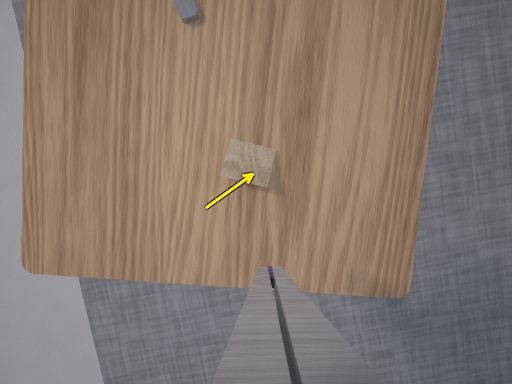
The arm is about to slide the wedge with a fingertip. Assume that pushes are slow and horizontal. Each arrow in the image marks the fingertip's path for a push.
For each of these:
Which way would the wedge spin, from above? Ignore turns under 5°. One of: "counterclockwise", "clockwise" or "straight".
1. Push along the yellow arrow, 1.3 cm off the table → counterclockwise
